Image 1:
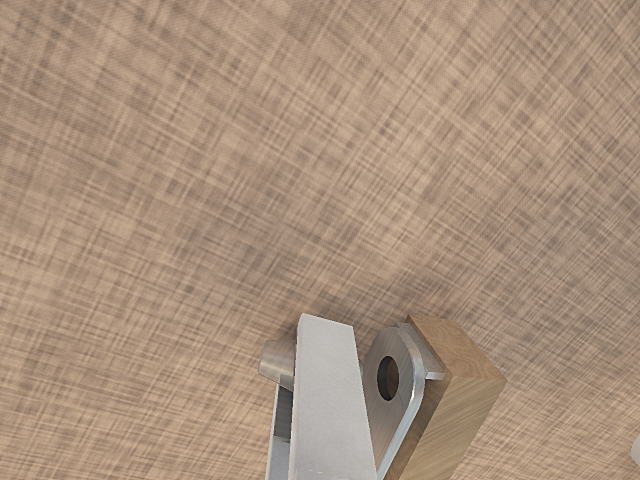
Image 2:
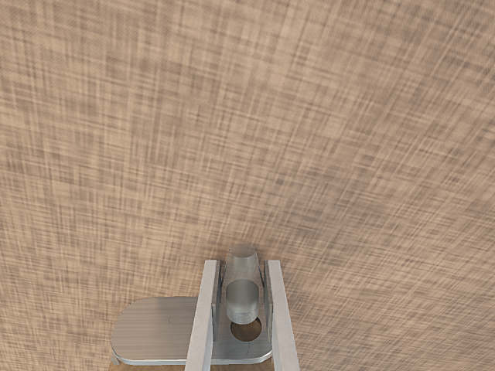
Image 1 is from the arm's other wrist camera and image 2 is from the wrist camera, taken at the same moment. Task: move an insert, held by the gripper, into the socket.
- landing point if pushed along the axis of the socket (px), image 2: (242, 327)
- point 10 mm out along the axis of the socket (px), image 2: (245, 314)
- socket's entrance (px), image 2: (246, 326)
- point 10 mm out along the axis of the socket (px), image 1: (363, 376)
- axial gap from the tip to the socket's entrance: 13 mm
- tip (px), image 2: (242, 312)
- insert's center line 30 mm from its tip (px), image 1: (275, 360)
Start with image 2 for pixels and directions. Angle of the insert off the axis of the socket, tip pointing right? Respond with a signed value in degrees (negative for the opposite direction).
-1
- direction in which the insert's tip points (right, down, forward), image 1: [0.95, 0.28, 0.11]
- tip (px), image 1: (355, 380)
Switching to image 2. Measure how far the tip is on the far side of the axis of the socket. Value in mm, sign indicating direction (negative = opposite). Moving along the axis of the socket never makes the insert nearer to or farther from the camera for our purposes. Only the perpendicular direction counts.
-1
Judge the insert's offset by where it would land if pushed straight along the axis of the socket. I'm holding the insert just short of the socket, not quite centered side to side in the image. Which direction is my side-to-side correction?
Rightward.
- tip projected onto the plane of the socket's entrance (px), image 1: (386, 382)
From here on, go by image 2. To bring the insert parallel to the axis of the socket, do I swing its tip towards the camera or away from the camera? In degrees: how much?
away, 13°
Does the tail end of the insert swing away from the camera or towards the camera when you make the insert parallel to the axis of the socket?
towards
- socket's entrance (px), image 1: (387, 378)
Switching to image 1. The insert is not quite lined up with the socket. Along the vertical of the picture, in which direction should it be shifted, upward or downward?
Upward
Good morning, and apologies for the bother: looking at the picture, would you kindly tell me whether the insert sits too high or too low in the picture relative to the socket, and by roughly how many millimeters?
Too low, by 2 mm
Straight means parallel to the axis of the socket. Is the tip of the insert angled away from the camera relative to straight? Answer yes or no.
no
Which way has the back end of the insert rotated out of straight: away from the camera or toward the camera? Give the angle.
Away from the camera, 9°
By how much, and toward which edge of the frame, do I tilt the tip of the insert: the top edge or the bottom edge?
9° toward the top edge
